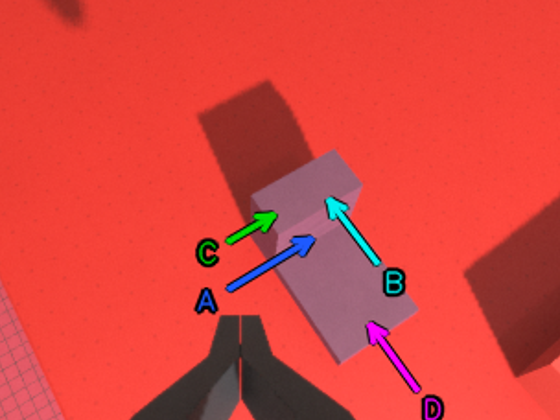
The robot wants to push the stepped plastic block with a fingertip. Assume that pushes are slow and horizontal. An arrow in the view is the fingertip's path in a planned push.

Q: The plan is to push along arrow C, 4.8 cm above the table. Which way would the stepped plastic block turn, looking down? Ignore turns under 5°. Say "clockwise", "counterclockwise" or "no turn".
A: clockwise

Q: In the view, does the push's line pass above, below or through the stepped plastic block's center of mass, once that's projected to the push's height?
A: Above it
